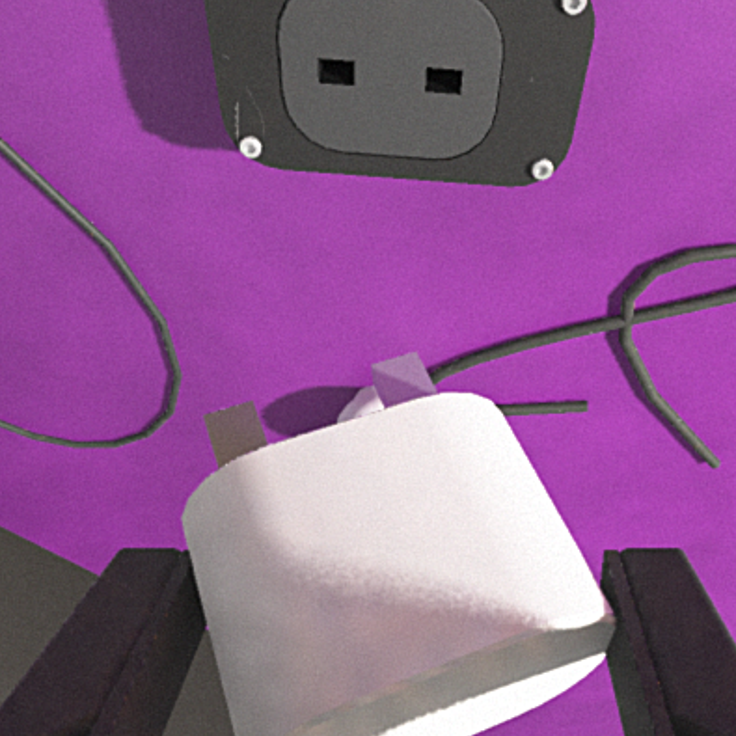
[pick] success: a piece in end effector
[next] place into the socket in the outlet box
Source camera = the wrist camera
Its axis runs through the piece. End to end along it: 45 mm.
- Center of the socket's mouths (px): [390, 76]
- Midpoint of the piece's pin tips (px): [313, 389]
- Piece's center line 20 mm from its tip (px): [363, 512]
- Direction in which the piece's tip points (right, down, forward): [-0.38, -0.75, 0.53]
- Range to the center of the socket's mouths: 18.0 cm
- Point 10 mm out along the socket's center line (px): [387, 101]
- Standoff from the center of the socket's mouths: 0.090 m
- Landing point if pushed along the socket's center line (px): [363, 62]
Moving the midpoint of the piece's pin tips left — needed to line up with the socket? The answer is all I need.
No
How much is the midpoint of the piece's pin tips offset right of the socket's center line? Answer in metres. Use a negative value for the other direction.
-0.006
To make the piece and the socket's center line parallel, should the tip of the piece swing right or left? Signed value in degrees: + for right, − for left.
23
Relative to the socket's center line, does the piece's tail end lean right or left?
Right
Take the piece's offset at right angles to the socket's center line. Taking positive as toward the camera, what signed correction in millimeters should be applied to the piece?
-2 mm
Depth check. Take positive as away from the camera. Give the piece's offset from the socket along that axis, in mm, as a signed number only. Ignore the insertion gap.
-2
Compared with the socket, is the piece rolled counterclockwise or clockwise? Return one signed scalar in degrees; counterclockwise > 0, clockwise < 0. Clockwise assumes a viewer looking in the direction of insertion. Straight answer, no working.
5
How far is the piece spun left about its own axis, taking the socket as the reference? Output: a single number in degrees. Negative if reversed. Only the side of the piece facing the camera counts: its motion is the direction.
5
